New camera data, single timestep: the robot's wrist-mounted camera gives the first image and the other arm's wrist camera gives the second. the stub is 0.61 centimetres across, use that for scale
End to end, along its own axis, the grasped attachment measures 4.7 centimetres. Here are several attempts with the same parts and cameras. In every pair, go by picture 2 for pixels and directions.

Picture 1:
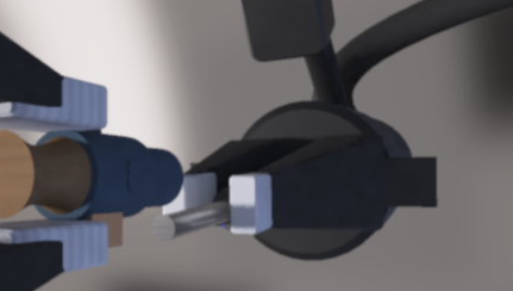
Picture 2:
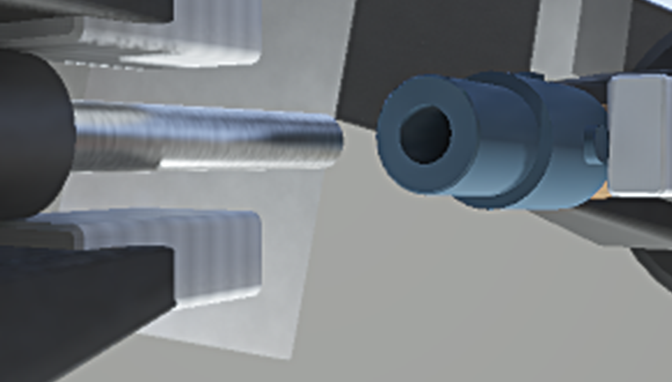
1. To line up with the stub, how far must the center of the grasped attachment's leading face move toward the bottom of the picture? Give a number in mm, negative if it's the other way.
1

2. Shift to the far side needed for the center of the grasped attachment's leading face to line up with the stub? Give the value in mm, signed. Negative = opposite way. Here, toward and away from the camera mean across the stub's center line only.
12
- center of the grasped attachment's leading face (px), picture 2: (424, 134)
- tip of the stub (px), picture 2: (320, 141)

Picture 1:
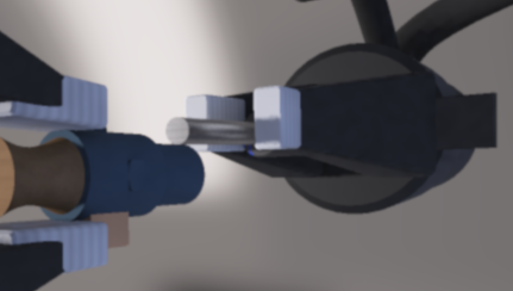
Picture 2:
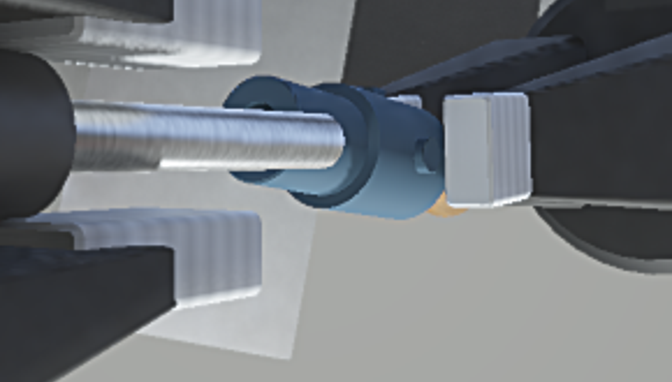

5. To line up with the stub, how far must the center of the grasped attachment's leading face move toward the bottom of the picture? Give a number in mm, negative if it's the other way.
1

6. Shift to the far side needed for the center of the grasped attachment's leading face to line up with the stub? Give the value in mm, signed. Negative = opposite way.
-10
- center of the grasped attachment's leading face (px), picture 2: (256, 128)
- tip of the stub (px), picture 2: (320, 141)

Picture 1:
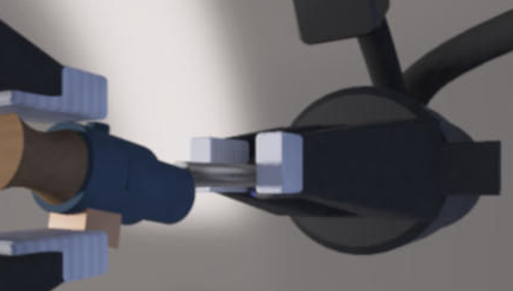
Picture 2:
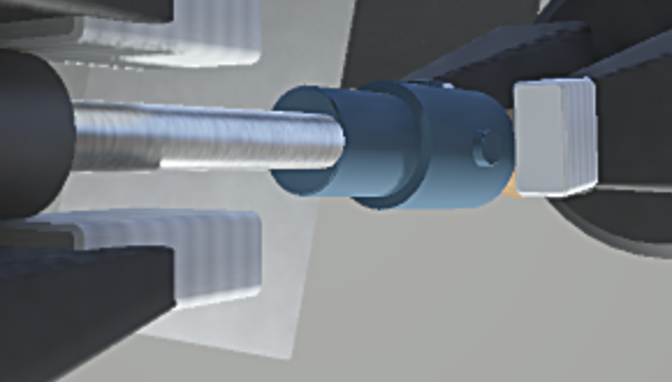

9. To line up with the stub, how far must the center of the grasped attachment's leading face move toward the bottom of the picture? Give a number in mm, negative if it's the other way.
0

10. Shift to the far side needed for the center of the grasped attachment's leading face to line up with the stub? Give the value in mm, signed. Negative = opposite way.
-5
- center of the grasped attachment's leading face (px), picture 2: (301, 140)
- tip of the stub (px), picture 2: (320, 141)

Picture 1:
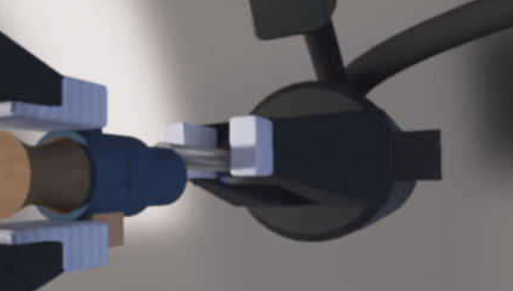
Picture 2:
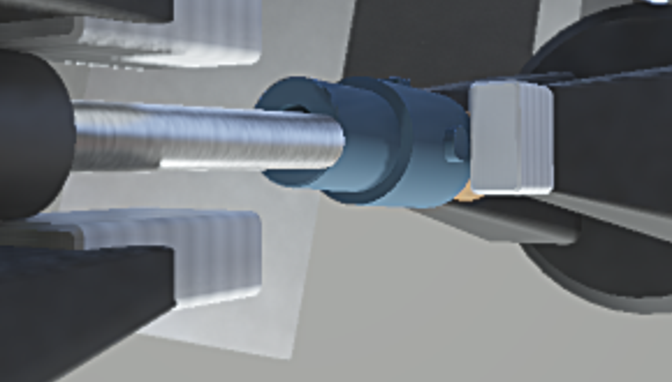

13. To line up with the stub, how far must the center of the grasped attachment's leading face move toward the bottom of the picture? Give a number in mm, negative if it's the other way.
1

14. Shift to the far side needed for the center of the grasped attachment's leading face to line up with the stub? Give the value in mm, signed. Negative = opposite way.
-5
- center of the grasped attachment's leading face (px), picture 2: (292, 131)
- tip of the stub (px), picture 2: (320, 141)
